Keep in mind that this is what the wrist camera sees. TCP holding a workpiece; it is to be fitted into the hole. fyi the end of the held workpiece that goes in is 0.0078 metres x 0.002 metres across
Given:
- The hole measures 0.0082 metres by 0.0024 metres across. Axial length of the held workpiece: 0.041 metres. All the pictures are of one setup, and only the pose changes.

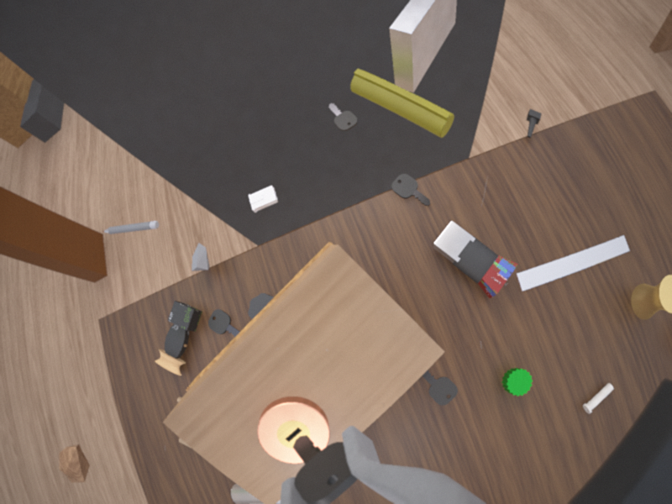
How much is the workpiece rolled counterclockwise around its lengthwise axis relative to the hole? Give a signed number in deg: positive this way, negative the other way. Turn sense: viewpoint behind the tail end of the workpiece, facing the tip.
-9
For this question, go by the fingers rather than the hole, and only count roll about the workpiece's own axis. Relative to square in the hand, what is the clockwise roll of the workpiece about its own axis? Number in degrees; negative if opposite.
10
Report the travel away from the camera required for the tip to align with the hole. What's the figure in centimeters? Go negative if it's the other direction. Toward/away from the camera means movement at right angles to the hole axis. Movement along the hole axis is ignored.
0.40
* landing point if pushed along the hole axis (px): (299, 426)

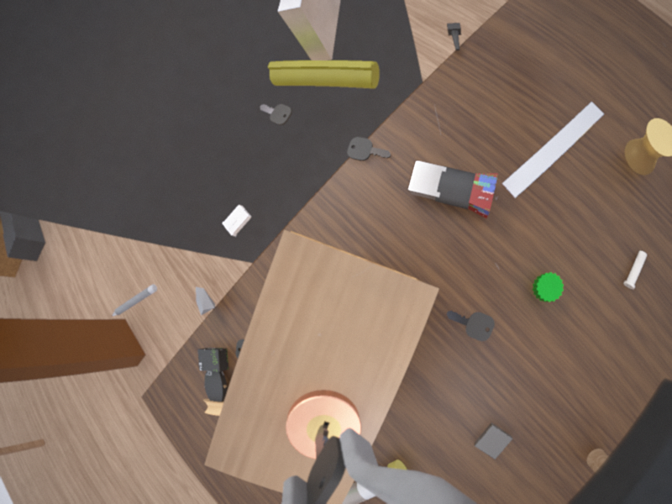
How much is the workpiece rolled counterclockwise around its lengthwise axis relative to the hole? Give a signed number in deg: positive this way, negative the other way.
-6
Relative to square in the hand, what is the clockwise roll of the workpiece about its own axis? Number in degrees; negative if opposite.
-18
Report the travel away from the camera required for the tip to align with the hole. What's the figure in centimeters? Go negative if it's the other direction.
0.31
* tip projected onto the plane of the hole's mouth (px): (321, 423)

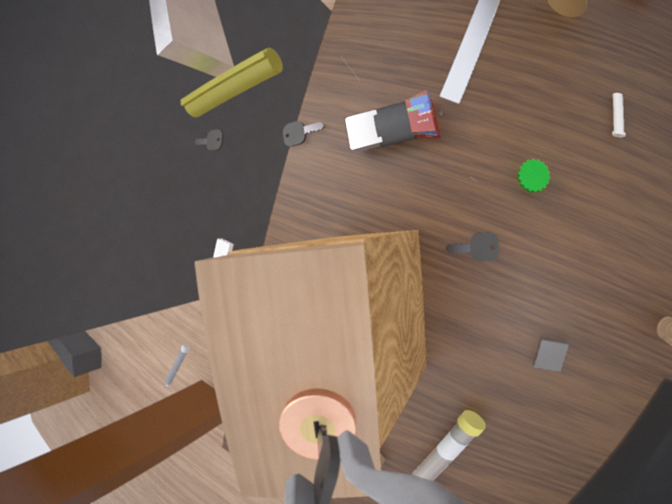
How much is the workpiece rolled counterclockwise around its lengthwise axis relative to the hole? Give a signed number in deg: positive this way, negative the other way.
-19
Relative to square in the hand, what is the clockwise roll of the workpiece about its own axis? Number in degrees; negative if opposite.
-31
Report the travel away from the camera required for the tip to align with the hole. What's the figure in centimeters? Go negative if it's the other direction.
0.15
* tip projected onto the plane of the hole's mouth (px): (321, 427)

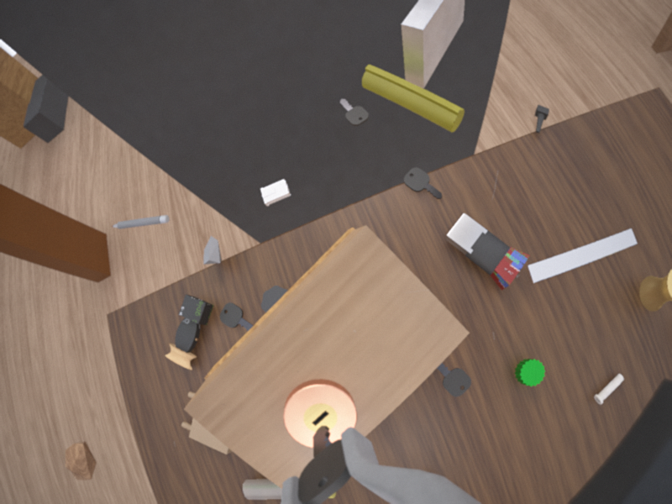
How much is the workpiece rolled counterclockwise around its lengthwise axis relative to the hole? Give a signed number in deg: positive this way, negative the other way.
0
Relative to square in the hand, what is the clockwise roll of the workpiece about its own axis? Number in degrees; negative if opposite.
0
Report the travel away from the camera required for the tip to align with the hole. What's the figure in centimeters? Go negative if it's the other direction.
0.00
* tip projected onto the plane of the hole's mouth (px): (320, 418)

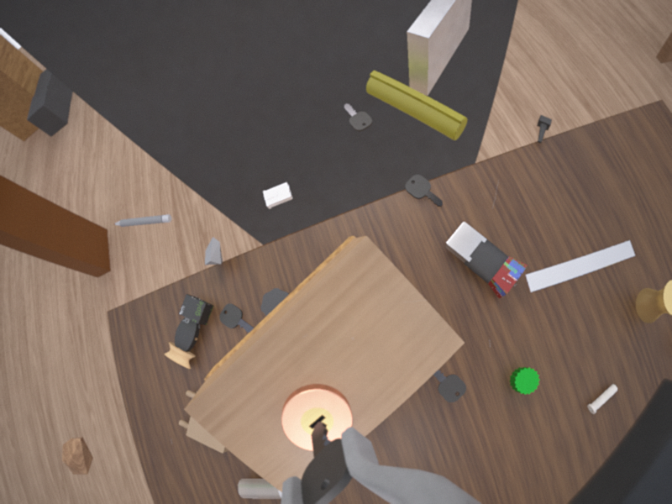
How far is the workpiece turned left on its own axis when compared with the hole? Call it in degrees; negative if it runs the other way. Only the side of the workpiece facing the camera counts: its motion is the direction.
7
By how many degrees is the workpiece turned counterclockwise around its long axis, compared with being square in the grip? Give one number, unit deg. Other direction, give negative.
5
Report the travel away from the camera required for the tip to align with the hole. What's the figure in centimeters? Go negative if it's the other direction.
0.51
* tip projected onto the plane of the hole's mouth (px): (317, 411)

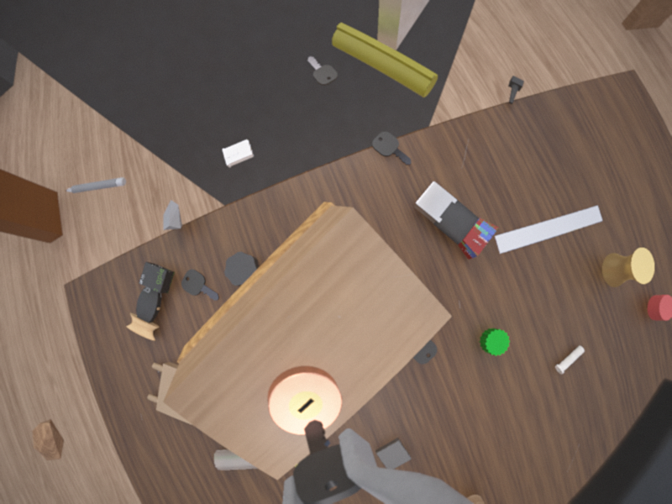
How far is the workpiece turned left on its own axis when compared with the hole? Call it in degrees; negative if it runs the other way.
-23
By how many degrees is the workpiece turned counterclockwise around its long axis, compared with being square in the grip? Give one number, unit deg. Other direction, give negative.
-23
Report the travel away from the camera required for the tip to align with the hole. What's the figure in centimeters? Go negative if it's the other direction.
-0.14
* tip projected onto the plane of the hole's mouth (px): (308, 408)

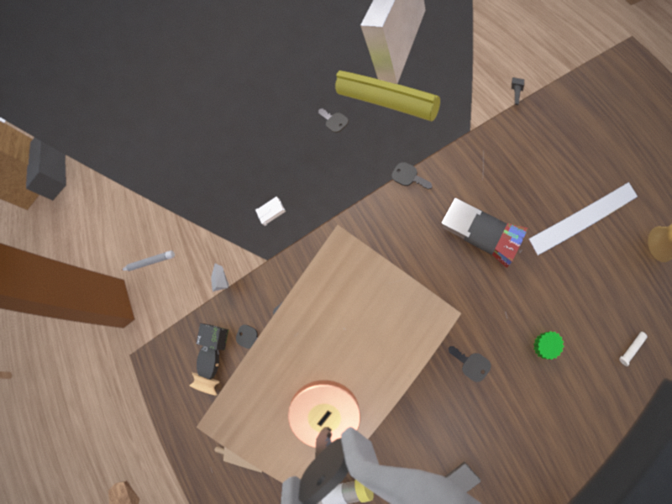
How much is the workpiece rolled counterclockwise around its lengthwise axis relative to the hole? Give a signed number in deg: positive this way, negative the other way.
-5
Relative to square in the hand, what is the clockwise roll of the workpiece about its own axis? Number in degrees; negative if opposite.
-4
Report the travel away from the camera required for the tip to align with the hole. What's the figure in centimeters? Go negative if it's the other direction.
0.00
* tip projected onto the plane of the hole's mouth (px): (324, 418)

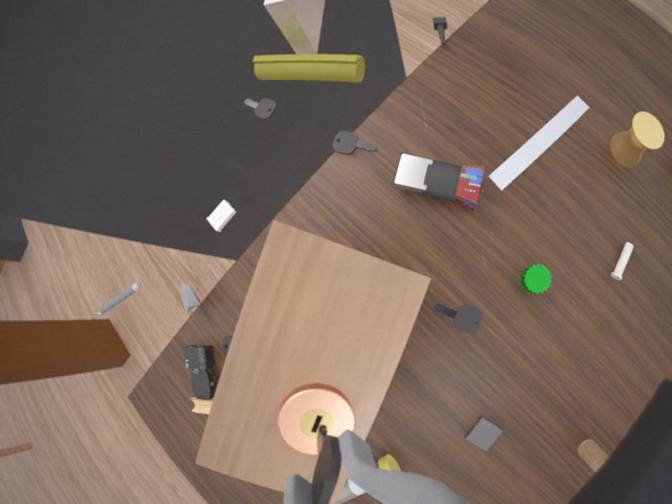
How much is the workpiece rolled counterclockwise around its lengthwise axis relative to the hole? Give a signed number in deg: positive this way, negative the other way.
4
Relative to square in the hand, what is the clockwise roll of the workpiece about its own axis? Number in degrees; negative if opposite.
-28
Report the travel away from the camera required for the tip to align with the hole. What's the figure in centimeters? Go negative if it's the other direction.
-0.07
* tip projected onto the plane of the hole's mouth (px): (321, 425)
